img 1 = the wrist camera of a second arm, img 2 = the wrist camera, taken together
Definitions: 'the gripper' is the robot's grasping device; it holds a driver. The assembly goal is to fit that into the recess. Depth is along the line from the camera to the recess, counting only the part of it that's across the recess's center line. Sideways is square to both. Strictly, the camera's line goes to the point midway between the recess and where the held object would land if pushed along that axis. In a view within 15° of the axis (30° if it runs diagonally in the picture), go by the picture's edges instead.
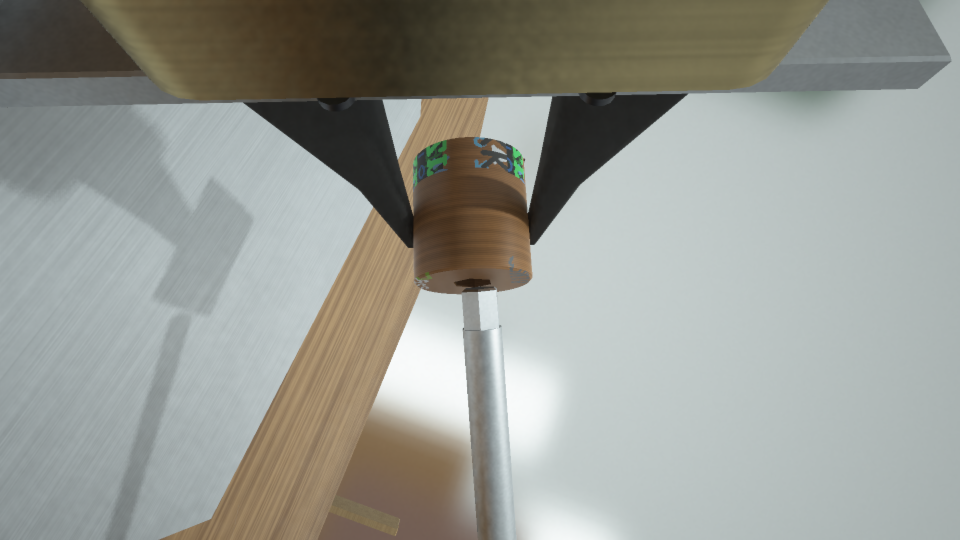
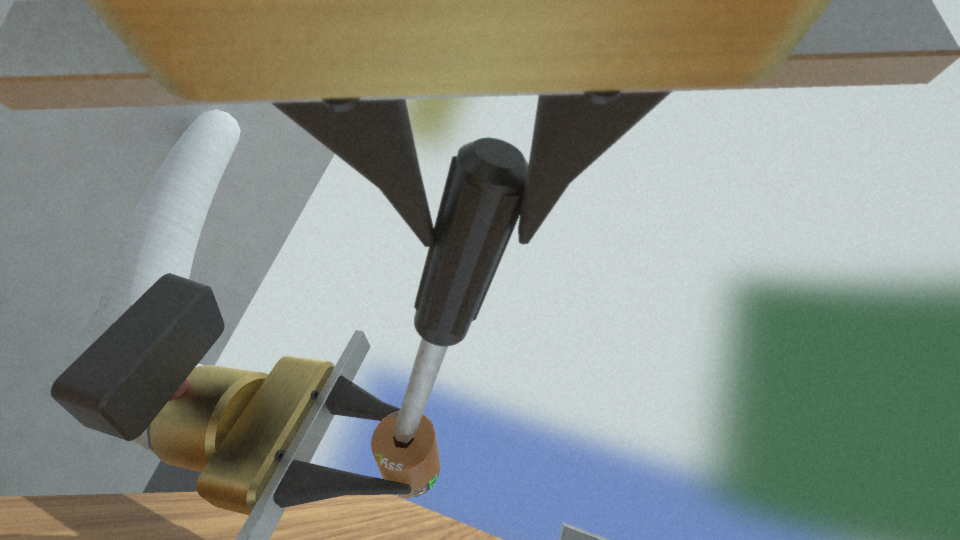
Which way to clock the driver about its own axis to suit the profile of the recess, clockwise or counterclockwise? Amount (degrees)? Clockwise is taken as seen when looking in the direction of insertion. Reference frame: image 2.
1.0 deg counterclockwise
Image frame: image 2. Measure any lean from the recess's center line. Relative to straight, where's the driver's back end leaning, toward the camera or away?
It's leaning toward the camera.
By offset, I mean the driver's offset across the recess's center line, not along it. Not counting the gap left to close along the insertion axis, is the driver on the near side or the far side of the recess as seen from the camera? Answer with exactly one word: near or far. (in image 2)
far
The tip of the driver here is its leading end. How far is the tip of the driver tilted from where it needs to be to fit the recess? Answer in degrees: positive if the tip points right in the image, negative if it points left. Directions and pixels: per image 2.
-14.3°
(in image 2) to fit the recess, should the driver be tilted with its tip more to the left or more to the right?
right
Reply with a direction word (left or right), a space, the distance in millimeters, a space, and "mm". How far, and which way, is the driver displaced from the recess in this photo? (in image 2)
right 0.8 mm
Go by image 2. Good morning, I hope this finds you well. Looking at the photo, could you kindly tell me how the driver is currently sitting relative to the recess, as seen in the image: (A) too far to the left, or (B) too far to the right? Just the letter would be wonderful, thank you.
B
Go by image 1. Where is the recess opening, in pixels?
(472, 283)
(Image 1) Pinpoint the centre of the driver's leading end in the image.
(479, 288)
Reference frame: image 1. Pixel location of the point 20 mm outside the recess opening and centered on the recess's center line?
(475, 363)
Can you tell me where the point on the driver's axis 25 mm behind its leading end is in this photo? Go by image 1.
(486, 385)
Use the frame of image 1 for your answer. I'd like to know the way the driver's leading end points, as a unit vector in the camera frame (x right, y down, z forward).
[-0.07, -1.00, -0.03]
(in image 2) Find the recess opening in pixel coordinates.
(403, 438)
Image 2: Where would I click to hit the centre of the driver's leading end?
(404, 433)
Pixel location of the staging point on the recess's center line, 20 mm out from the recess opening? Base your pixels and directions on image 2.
(397, 416)
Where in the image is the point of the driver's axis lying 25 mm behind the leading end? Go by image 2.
(412, 408)
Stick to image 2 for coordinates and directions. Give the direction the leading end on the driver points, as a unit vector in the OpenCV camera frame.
[-0.26, 0.68, 0.68]
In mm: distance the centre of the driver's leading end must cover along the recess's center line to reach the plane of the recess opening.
1.4 mm
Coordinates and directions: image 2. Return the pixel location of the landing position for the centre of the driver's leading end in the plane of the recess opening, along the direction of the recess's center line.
(404, 435)
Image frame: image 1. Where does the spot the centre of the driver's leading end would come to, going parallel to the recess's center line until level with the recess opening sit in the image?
(479, 282)
